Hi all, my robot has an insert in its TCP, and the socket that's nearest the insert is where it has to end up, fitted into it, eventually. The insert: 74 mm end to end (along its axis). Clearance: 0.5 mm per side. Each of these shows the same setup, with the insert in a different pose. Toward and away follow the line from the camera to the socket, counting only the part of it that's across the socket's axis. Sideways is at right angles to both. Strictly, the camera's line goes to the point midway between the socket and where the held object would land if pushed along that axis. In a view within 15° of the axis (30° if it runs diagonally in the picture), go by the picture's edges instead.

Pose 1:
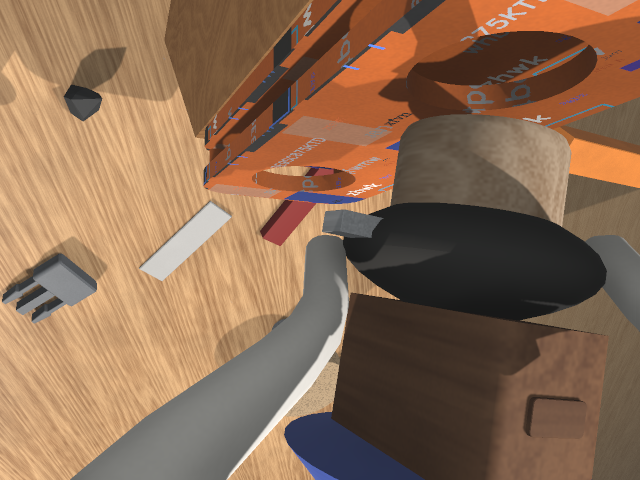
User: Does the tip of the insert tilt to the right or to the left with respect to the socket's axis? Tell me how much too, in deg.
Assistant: 10° right
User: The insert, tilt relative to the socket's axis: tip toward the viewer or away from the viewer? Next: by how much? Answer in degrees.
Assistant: 1° toward
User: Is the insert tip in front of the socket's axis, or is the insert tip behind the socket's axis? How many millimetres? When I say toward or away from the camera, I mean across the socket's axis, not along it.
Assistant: 7.5 mm behind

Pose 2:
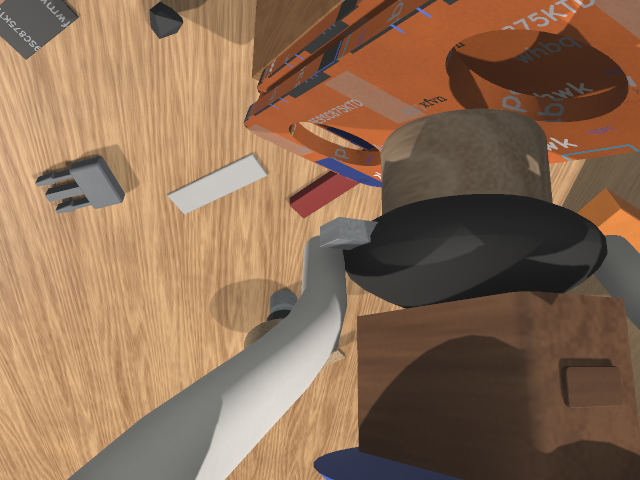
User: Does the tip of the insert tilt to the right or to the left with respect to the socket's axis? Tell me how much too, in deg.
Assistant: 19° left
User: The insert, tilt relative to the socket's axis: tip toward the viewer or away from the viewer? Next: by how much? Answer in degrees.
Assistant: 2° away
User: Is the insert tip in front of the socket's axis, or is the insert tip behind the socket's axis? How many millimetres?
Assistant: 6.6 mm behind

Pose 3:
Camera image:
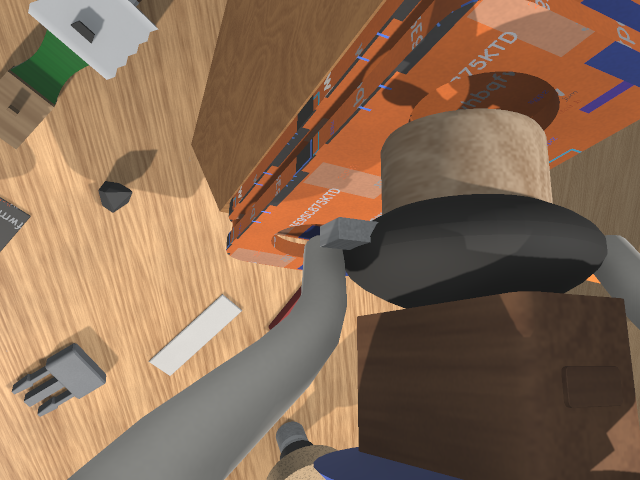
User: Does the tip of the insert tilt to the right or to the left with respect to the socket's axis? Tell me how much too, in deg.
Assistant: 3° right
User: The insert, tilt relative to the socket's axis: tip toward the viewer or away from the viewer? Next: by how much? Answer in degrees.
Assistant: 9° toward
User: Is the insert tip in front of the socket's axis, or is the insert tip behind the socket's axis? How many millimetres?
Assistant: 12.6 mm in front

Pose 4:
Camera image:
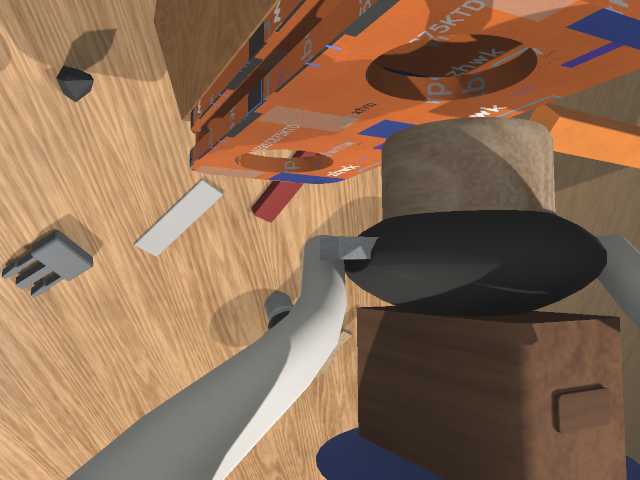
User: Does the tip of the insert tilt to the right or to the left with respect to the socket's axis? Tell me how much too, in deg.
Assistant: 0°
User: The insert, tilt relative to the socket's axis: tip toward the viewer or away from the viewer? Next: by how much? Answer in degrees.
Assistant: 2° toward
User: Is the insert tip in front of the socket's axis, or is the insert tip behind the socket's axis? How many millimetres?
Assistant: 0.4 mm in front

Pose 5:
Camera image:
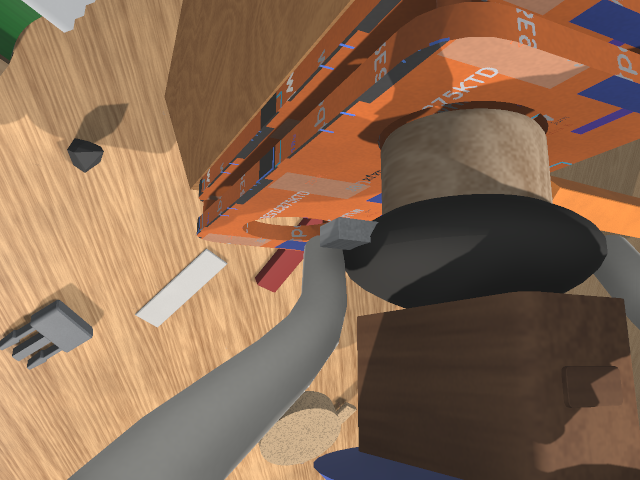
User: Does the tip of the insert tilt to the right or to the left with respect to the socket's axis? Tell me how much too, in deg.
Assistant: 0°
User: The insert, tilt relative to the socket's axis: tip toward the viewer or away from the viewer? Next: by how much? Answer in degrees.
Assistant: 0°
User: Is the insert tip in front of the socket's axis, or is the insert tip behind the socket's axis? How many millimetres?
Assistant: 0.0 mm

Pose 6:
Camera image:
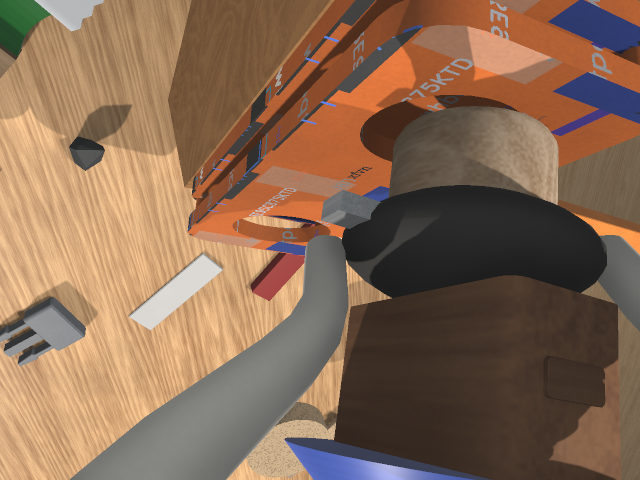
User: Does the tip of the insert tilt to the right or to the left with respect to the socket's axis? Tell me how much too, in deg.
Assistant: 5° right
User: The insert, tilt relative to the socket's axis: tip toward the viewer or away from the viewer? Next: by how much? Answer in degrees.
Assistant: 3° away
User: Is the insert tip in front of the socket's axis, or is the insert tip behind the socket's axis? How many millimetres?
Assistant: 2.1 mm behind

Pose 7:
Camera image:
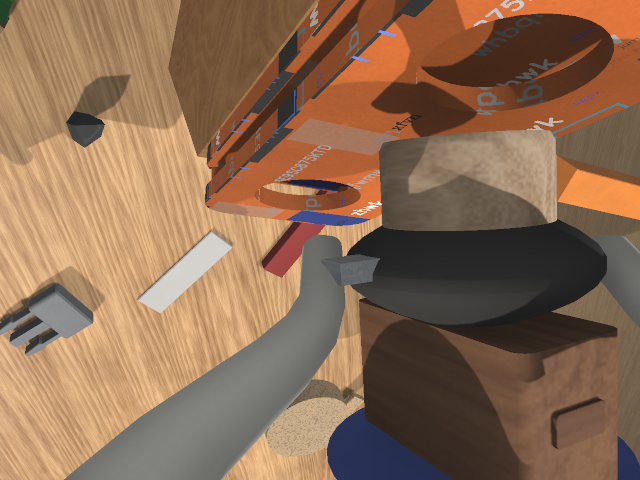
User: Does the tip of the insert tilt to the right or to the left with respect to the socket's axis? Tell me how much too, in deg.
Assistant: 2° right
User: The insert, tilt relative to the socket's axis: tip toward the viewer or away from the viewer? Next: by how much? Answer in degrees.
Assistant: 19° toward
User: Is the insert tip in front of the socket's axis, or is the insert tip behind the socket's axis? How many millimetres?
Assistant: 5.4 mm behind

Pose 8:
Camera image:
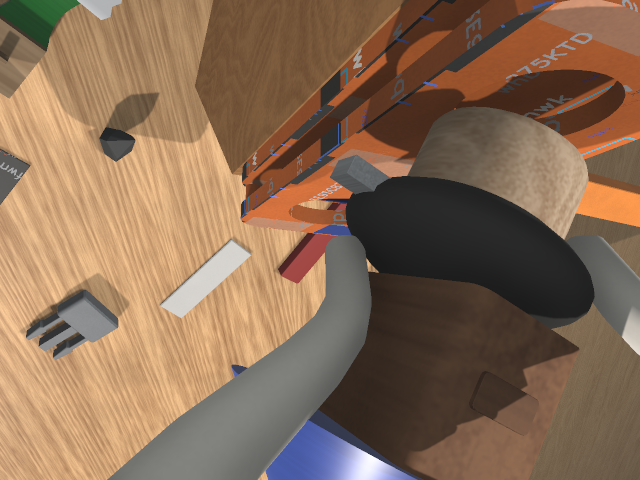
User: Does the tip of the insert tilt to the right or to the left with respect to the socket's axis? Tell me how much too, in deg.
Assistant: 25° right
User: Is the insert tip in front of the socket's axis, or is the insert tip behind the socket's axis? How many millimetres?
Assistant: 2.2 mm in front
